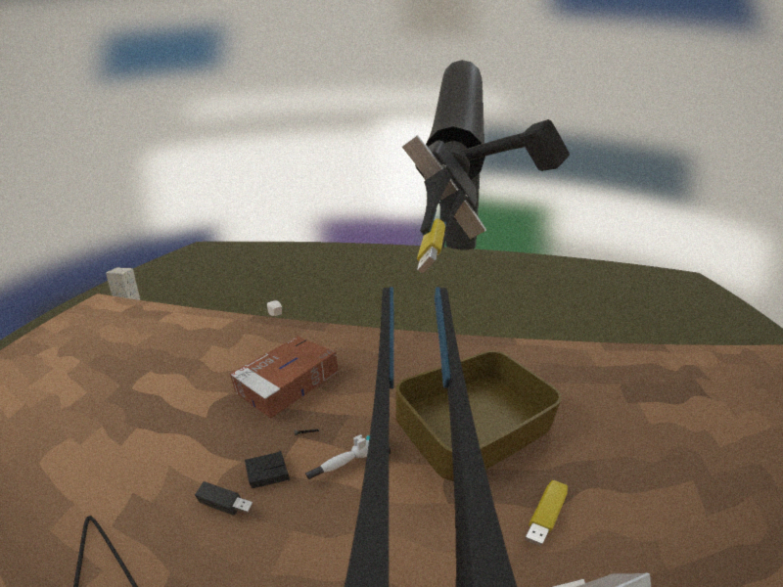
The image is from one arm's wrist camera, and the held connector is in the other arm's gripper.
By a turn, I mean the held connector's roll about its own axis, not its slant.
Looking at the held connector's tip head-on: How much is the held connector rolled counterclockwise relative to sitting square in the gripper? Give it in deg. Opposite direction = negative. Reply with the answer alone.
18
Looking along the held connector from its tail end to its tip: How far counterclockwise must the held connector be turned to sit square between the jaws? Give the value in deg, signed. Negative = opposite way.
18
